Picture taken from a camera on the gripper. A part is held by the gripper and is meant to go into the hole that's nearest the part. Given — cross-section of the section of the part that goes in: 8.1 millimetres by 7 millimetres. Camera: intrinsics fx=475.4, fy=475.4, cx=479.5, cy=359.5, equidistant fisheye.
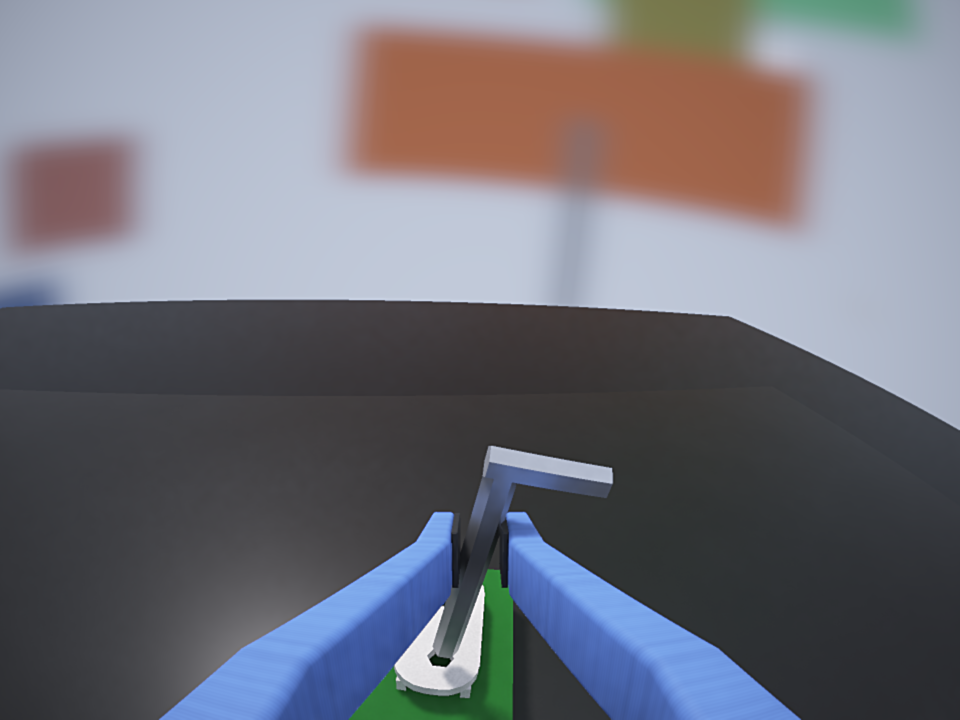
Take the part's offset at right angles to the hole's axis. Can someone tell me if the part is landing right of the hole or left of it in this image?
It's landing right of it.
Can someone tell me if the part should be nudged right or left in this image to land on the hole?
It should be nudged left.
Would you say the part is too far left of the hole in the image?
No
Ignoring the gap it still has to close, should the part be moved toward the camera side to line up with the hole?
No
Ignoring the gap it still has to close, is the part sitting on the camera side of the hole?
Yes
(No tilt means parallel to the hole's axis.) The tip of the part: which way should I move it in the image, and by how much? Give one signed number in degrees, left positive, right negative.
-8°
